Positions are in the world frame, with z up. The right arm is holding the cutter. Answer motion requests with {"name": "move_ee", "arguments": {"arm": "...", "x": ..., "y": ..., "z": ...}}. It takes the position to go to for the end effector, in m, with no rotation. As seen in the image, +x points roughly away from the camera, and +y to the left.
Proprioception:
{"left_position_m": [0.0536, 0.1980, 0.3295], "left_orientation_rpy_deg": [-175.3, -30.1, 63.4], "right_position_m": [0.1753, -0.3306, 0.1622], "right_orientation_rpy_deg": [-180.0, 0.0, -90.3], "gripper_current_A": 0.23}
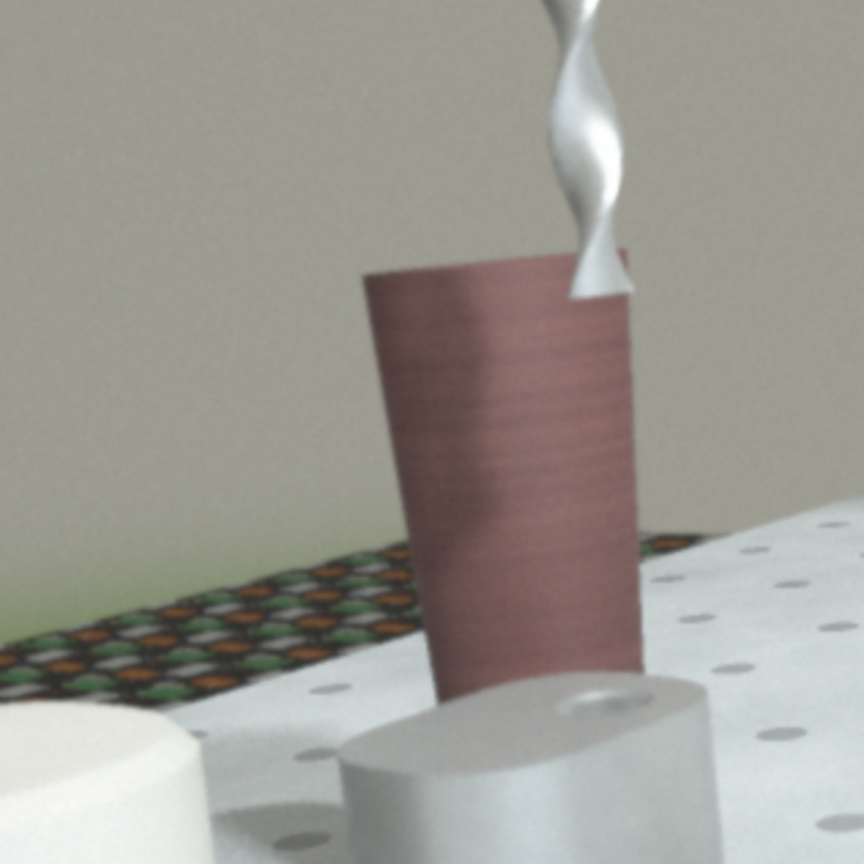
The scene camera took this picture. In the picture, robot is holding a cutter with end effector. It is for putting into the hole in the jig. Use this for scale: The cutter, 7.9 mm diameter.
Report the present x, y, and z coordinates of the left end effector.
[0.0536, 0.1980, 0.3295]
